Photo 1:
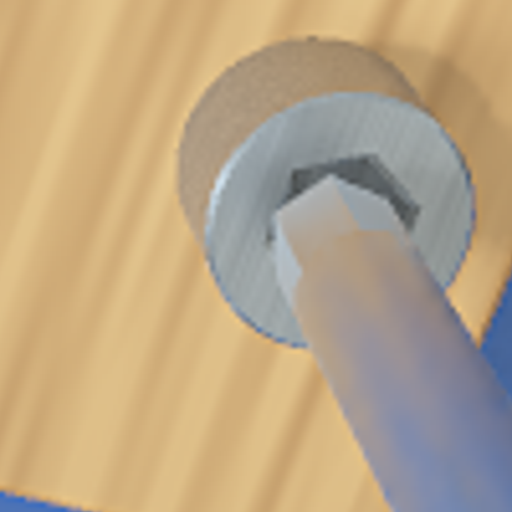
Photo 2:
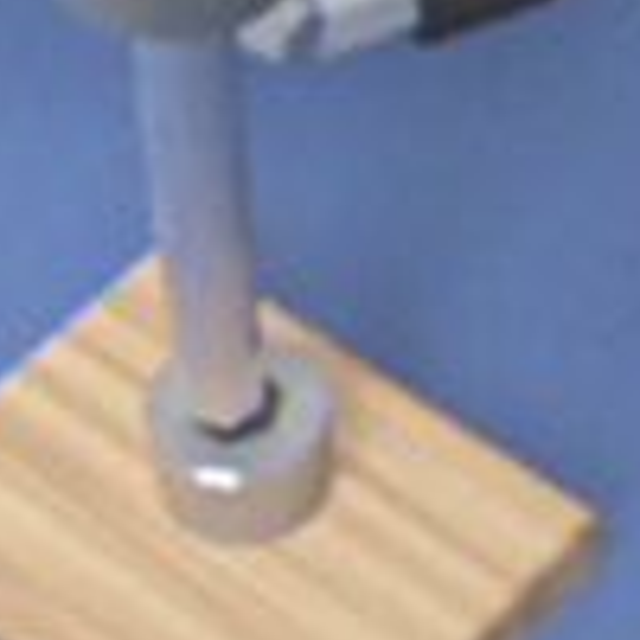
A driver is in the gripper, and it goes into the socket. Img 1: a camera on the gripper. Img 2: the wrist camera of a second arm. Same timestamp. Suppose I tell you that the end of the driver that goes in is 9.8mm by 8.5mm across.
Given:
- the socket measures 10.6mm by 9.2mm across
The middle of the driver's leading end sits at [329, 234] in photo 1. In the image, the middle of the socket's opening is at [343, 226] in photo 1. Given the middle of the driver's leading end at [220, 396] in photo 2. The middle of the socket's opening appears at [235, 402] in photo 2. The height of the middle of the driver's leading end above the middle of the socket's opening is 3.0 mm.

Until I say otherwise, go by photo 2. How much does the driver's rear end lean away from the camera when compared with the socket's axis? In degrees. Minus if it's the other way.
-1
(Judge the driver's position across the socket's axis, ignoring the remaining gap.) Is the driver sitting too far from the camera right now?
No
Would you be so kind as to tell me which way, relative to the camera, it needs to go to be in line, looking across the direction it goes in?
Away from the camera
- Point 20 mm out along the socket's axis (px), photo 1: [414, 342]
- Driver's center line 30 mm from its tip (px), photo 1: [441, 435]
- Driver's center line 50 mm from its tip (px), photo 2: [189, 67]
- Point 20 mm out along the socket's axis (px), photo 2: [219, 283]
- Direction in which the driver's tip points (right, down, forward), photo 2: [0.05, 0.65, 0.76]
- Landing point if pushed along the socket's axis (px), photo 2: [222, 413]
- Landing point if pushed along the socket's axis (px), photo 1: [320, 218]
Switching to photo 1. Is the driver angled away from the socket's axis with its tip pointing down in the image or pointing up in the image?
Up
